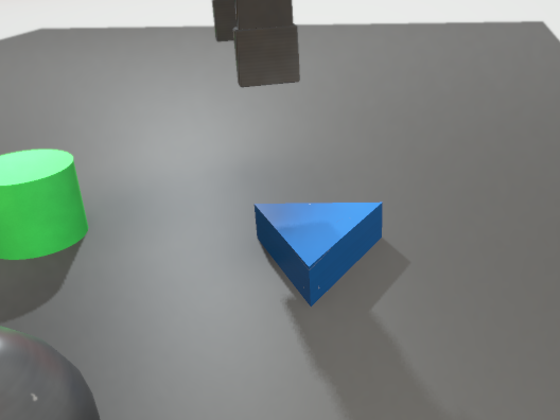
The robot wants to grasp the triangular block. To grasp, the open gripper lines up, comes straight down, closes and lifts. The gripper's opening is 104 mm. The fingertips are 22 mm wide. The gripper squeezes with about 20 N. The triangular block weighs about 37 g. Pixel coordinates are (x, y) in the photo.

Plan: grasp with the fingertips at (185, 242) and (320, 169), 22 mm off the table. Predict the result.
The fingers miss it, and close on air.
